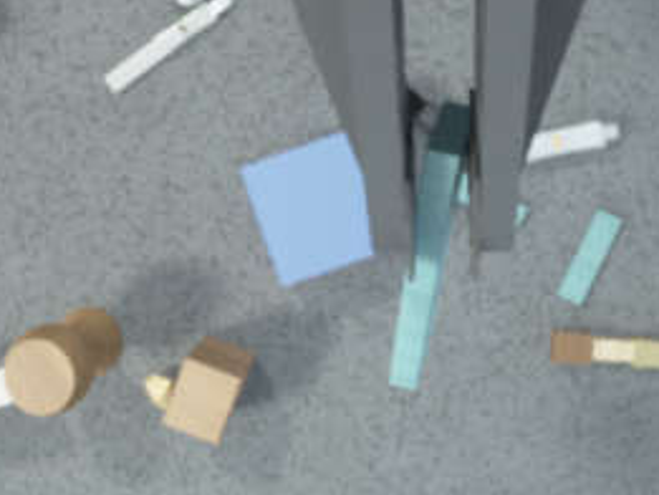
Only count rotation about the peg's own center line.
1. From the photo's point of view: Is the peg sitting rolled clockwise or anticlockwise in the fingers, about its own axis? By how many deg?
12 degrees clockwise
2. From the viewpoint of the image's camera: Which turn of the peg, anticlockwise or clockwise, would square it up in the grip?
anticlockwise
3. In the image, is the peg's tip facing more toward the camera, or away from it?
away
